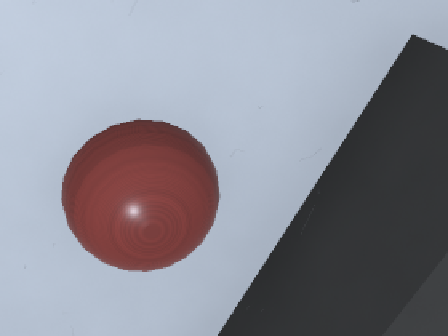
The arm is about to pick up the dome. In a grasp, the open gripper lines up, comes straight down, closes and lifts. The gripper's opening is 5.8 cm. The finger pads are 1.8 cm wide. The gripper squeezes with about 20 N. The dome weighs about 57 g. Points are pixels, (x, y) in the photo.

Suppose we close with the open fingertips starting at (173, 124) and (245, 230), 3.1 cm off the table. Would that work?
No
